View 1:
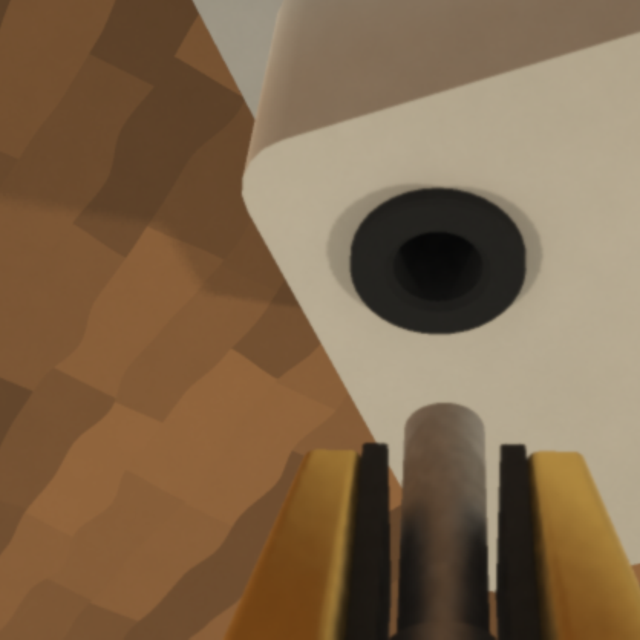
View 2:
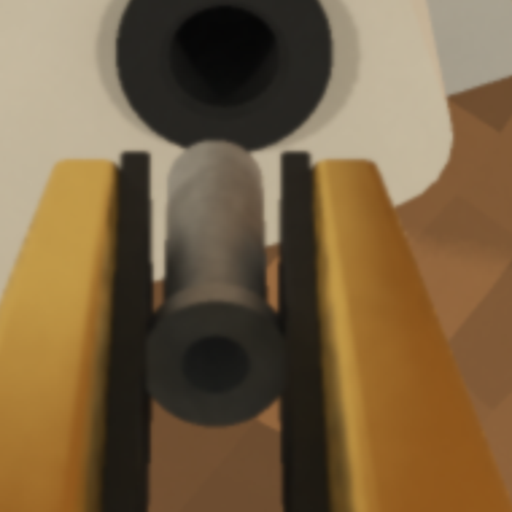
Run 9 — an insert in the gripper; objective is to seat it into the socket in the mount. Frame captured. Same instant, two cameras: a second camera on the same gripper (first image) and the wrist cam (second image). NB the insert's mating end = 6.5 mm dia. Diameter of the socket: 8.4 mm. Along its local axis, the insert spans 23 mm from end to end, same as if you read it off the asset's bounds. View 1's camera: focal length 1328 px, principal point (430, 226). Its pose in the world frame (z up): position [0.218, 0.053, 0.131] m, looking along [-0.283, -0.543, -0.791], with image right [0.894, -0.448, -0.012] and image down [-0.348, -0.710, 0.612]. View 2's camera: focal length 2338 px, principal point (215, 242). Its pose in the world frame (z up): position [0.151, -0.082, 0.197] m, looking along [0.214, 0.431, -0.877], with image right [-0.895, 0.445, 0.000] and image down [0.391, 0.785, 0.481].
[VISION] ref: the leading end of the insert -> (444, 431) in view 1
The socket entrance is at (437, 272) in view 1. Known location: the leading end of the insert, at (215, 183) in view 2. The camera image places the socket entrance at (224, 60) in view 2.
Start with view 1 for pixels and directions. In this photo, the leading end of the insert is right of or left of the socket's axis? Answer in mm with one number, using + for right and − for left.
1

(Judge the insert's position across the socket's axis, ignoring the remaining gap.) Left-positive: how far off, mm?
-1 mm

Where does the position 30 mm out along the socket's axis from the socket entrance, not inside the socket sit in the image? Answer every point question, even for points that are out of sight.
(434, 529)

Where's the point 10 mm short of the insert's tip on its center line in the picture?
(443, 529)

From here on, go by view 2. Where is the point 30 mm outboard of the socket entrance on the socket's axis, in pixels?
(225, 254)

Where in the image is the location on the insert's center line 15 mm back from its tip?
(215, 295)

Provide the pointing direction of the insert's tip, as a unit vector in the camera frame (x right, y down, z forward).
[0.00, -0.48, 0.88]

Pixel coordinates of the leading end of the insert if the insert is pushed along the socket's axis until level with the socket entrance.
(215, 61)

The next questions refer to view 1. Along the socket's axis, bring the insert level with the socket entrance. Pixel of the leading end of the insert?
(445, 271)
